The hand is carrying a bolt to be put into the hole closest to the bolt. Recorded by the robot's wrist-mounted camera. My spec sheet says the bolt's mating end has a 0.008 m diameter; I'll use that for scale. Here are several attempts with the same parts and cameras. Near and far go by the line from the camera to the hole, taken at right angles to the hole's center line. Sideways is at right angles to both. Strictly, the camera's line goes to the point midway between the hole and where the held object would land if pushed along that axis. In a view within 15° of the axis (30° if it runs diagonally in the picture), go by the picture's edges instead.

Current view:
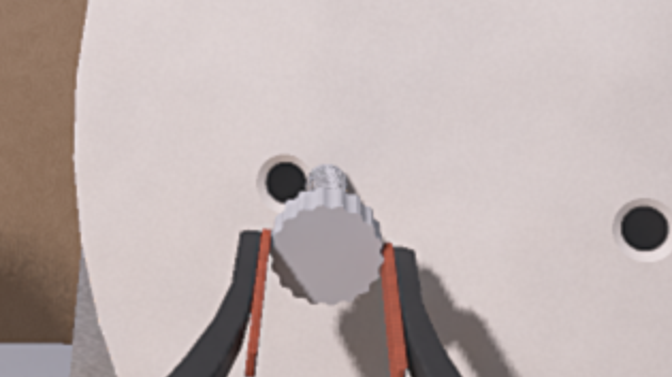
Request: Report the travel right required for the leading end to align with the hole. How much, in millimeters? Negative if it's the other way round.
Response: -8.7

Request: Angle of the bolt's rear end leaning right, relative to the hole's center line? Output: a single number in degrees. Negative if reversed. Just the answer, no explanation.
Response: 10

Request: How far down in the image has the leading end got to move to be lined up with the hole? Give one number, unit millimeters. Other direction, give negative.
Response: 0.9

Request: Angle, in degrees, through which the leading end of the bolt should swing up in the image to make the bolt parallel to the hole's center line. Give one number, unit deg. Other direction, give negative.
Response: -19

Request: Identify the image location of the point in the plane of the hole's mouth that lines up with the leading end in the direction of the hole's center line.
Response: (328, 180)

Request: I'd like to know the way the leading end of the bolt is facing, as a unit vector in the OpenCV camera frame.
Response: [0.04, -0.31, 0.95]

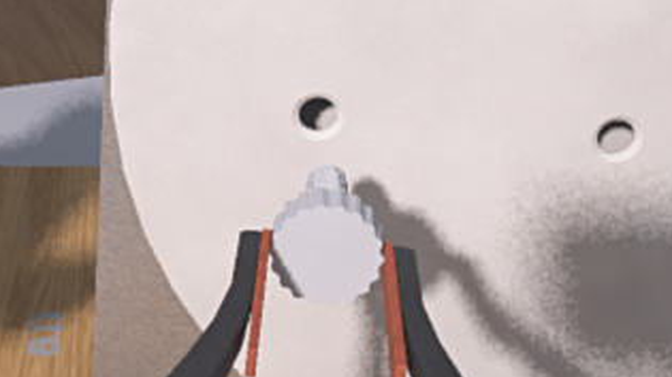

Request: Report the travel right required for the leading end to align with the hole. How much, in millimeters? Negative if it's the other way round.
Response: 0.1

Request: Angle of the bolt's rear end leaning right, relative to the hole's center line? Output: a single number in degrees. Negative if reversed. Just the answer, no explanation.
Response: -4

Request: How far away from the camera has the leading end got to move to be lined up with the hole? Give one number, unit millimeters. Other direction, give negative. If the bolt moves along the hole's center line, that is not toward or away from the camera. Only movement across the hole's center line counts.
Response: 0.3

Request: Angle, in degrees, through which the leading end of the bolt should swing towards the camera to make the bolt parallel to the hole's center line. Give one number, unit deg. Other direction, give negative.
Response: 5

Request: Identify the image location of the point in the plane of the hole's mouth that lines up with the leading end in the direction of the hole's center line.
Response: (317, 115)

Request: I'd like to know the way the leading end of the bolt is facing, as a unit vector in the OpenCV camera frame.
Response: [0.04, -0.31, 0.95]

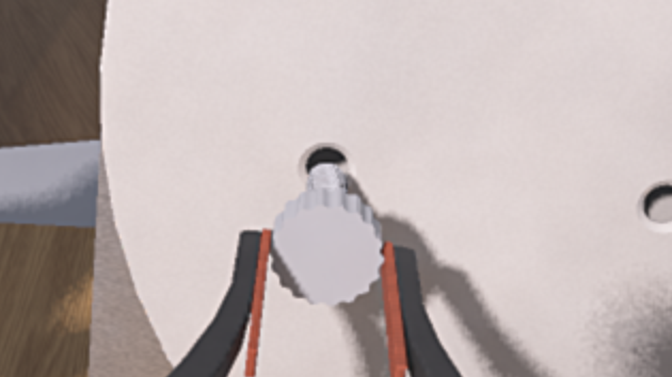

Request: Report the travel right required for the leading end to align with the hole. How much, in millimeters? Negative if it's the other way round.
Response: 0.0

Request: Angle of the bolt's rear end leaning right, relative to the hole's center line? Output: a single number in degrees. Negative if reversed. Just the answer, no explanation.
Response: 0

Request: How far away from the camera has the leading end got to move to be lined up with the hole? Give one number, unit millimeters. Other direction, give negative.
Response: 0.0

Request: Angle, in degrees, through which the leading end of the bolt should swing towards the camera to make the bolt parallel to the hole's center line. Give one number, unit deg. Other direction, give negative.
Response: 0

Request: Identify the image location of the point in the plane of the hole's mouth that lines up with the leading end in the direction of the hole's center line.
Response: (326, 169)

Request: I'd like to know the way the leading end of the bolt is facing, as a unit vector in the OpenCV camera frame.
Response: [0.04, -0.31, 0.95]

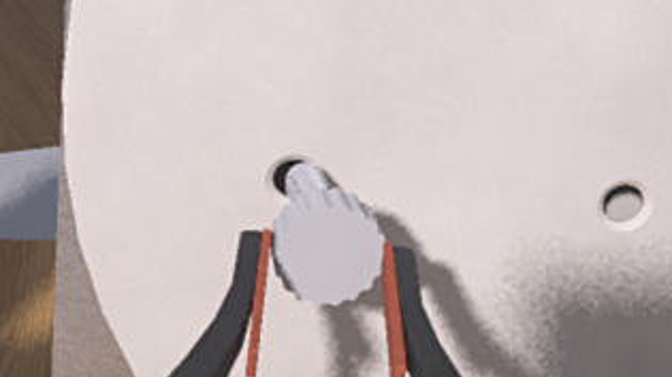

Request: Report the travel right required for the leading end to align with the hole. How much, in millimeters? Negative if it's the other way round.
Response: -2.2

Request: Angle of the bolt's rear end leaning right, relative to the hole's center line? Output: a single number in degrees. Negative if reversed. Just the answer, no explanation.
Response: 5

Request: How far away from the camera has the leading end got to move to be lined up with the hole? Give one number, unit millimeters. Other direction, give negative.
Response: 2.4

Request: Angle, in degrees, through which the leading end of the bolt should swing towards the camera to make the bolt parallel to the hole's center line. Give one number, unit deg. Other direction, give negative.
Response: -1

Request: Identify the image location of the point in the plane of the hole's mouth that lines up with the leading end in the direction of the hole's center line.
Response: (303, 169)

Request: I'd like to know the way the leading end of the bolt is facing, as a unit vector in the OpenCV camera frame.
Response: [-0.13, -0.32, 0.94]

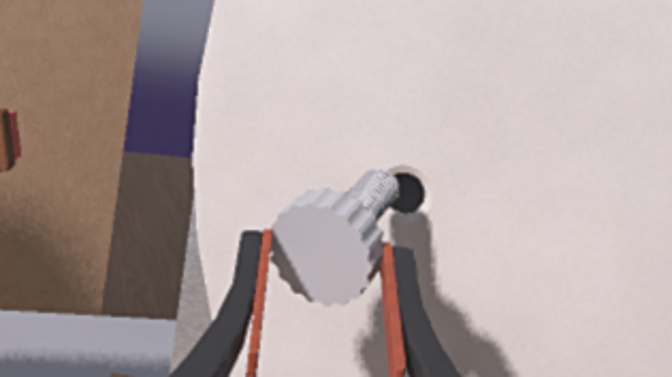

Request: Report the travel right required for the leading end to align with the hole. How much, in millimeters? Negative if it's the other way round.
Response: 3.1

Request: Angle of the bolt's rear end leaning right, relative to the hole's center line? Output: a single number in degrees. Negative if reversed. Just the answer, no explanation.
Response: -14

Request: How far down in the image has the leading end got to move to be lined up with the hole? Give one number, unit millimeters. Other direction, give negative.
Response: 3.2

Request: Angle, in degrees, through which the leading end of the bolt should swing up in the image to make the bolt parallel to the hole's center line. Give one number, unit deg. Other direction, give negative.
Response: -16

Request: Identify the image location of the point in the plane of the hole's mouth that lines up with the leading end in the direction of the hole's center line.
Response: (388, 177)

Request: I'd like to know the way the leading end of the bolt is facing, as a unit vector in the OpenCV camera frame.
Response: [0.44, -0.28, 0.85]

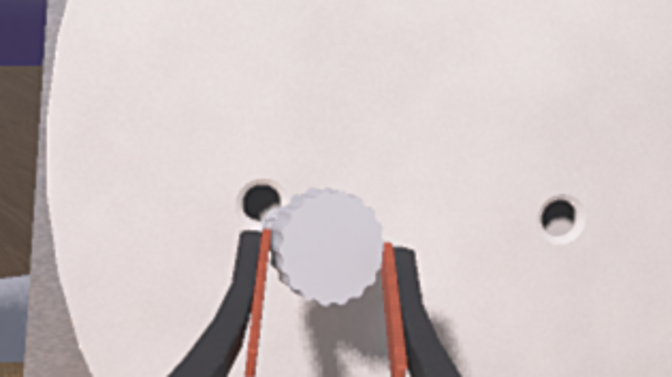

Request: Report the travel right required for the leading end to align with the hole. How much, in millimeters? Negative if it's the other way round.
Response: -1.3

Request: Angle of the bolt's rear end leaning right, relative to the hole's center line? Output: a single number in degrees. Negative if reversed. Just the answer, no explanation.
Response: 14

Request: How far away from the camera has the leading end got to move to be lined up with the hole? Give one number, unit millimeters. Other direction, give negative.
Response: 1.2

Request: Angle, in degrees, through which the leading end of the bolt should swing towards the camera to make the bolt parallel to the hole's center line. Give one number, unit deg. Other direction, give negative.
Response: 6

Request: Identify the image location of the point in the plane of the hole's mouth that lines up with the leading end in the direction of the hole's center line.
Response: (265, 197)

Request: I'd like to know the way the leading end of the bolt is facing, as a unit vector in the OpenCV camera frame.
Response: [-0.33, 0.06, 0.94]

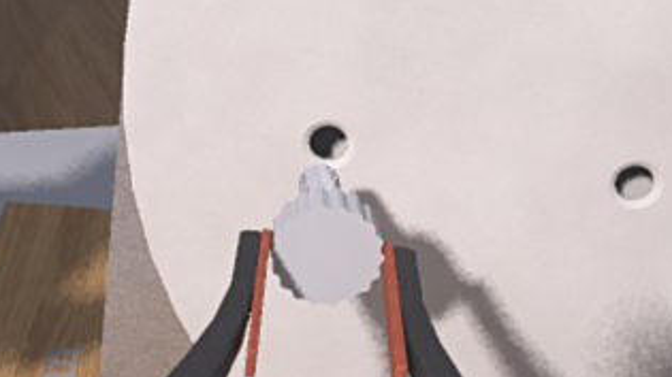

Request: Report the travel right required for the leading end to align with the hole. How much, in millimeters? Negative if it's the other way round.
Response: 1.9

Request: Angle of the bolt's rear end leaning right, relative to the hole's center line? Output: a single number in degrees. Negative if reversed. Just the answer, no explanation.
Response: 4

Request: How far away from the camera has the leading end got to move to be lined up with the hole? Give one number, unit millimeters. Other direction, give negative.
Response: 3.7

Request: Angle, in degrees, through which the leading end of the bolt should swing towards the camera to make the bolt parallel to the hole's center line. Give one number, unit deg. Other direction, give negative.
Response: 0

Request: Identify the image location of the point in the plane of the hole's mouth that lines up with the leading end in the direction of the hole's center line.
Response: (319, 129)

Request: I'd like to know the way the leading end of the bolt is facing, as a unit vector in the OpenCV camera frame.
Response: [-0.02, -0.31, 0.95]

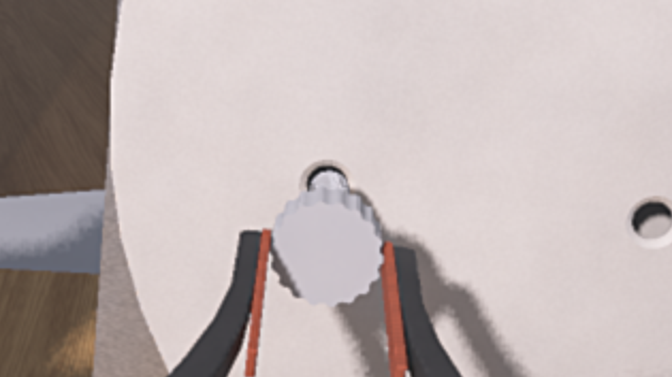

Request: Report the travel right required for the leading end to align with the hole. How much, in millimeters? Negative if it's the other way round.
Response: -0.6

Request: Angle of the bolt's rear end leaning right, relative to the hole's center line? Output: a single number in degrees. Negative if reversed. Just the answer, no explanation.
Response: -2

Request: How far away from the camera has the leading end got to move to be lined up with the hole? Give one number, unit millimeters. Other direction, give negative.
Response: 4.0

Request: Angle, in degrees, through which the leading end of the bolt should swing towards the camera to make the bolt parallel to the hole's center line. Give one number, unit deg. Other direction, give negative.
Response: 0

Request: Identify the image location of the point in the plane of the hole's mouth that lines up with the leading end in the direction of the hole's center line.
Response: (329, 168)

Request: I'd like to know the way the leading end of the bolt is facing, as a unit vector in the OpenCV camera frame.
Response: [0.06, -0.24, 0.97]
